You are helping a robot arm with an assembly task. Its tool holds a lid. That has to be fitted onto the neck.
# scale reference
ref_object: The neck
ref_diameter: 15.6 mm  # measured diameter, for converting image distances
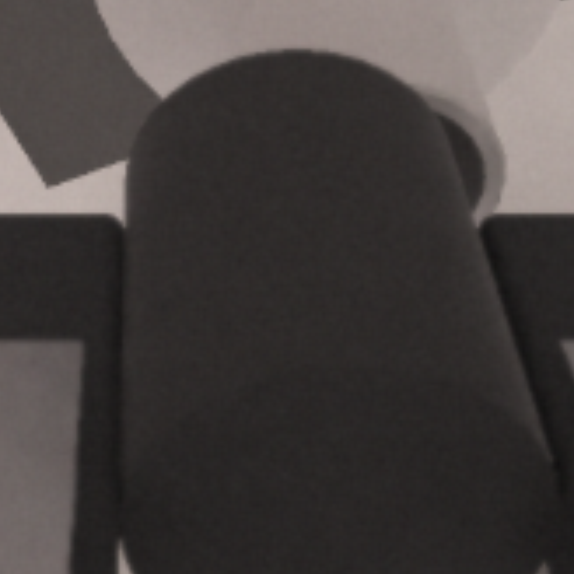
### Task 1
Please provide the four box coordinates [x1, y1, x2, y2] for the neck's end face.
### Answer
[265, 85, 507, 274]
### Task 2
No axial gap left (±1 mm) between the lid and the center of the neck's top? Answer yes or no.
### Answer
yes
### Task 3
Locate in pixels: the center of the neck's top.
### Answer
(386, 183)
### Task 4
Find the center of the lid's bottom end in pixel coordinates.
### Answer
(288, 181)
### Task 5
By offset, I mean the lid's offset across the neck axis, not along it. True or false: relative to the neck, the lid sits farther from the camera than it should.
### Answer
False
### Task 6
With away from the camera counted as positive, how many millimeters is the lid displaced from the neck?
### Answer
-1.7 mm
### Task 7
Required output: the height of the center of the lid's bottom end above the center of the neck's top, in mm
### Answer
0.2 mm
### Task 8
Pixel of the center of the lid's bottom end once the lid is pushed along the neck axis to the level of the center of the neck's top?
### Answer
(288, 179)
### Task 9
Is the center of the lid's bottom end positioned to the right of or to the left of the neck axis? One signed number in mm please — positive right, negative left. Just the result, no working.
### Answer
-6.2
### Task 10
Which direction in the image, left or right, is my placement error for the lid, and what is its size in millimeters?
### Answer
Left, 6.2 mm
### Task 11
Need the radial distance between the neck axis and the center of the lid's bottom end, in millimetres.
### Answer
6.4 mm
